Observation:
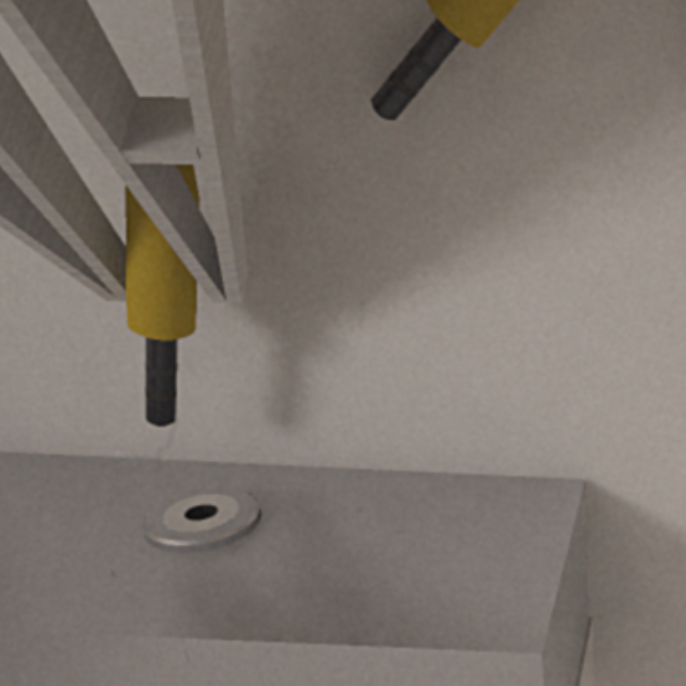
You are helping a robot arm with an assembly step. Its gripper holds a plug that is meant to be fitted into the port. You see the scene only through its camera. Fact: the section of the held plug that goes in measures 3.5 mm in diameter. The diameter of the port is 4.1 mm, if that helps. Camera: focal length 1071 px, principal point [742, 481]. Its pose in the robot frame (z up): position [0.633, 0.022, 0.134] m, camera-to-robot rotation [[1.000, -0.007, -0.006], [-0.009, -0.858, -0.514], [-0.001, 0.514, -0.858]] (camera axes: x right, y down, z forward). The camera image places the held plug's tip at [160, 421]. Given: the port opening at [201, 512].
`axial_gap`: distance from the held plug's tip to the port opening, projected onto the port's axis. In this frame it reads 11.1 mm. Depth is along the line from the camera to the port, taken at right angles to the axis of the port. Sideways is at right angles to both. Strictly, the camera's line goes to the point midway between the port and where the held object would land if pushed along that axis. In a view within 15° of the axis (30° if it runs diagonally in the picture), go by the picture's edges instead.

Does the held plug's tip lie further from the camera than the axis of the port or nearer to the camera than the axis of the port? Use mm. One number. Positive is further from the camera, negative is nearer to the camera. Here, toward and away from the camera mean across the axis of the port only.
5.8
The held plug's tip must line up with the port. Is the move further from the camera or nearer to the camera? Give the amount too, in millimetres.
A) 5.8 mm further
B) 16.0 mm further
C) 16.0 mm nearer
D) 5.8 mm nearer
D
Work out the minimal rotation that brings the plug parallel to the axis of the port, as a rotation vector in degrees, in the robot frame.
[-1, 0, 13]
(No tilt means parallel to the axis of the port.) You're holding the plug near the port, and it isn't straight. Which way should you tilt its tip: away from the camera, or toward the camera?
toward
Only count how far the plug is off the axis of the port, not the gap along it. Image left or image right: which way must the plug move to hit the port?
Image right
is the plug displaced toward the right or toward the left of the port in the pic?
toward the left
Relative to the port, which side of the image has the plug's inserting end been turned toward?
Left
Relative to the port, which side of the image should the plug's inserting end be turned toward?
Right
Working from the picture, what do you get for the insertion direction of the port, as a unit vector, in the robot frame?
[-0.06, -1.00, 0.00]
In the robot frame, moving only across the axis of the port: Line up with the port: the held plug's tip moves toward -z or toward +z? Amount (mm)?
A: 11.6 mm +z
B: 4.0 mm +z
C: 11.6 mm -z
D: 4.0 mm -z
B
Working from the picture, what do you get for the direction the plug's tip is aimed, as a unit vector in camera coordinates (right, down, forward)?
[-0.28, 0.81, 0.51]
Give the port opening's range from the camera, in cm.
15.7 cm
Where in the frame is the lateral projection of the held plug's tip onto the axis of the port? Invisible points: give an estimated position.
[183, 438]
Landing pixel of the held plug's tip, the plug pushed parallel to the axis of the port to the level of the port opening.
[179, 495]
